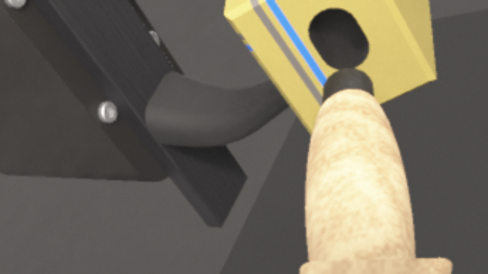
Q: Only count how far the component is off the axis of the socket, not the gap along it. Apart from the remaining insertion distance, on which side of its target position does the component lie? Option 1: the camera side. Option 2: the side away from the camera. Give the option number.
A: 2

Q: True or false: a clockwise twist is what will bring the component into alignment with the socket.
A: False

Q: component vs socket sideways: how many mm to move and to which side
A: 1.5 mm, left

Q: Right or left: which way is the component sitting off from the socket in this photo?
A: right

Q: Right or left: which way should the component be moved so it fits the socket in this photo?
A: left

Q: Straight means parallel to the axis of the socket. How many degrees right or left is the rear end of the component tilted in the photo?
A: 3° right.

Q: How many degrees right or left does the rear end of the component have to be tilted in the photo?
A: 3° left.
